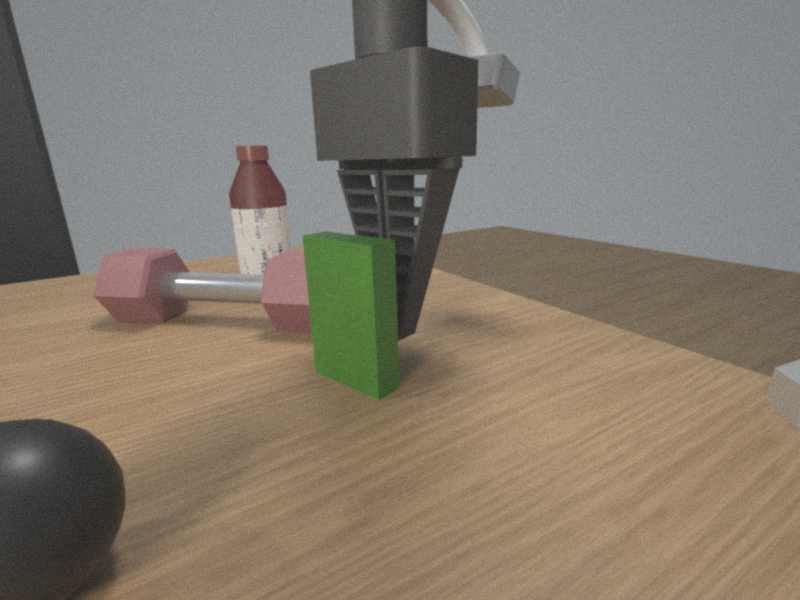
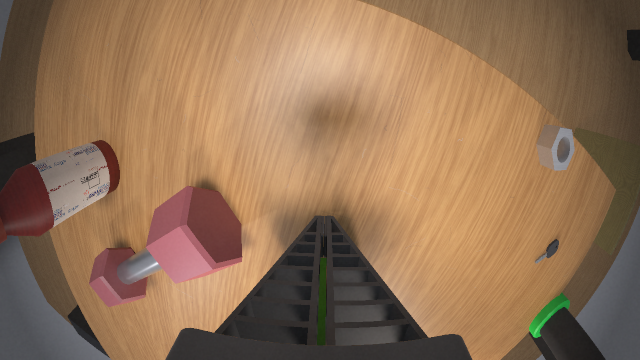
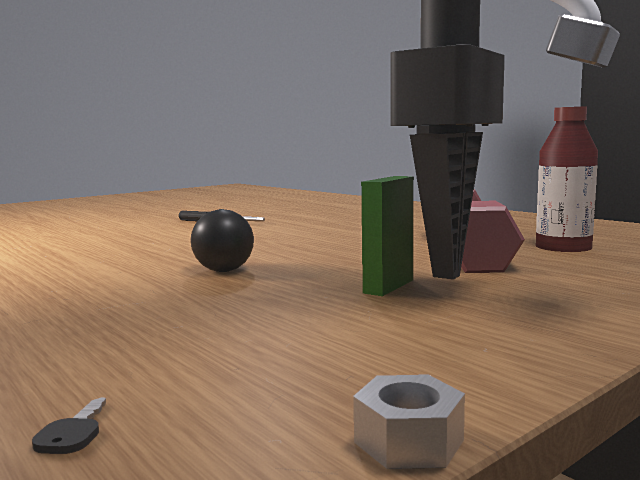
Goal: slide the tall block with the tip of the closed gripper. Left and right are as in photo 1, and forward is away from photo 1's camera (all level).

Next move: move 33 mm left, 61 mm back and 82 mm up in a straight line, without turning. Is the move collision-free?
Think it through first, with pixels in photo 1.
Path of the gripper's tip: (400, 334) to (326, 229)
Height above the table: 13 mm to 95 mm
After 45 mm, a finger hits the tall block at (357, 235).
Answer: No.
